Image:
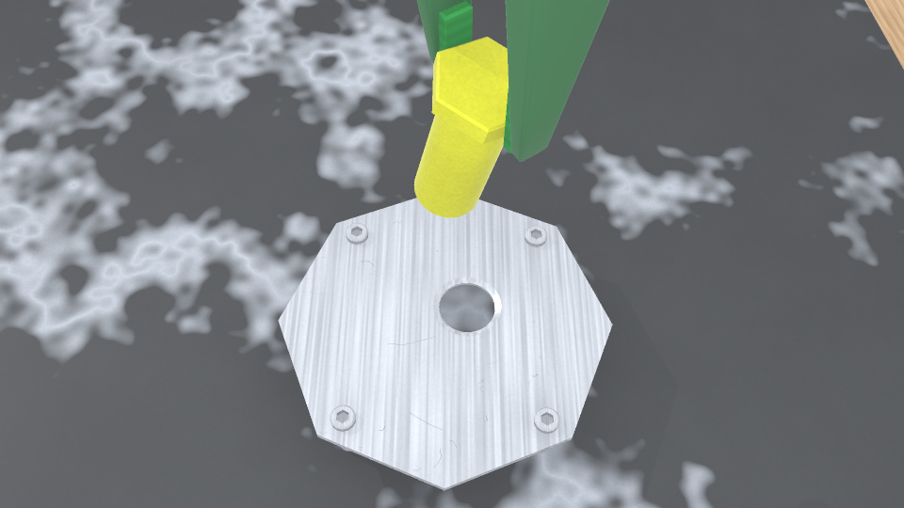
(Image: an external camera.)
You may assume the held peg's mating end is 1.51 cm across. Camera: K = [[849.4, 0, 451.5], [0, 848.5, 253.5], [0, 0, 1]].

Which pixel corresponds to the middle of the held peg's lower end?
(447, 188)
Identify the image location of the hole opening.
(467, 305)
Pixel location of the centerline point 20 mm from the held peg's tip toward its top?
(466, 139)
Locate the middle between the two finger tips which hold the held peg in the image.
(486, 106)
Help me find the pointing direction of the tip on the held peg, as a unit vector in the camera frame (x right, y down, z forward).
[-0.20, 0.44, 0.88]
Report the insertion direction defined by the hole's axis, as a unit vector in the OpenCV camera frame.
[-0.02, 0.53, 0.85]
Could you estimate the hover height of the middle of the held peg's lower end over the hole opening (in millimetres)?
64
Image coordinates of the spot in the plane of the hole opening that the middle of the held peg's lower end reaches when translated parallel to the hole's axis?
(443, 320)
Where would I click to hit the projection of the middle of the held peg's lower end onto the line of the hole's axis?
(477, 171)
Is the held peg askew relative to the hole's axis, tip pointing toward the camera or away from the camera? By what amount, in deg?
5° away
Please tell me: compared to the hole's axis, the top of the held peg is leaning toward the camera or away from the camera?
toward
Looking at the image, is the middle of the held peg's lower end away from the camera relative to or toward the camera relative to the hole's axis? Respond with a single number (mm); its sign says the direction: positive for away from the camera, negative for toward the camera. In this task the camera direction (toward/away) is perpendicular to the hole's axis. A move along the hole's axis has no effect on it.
-5
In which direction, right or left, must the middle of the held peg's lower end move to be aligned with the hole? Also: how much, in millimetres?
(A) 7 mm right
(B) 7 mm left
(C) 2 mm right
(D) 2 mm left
A
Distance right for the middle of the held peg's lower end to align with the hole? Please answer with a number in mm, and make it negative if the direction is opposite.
7
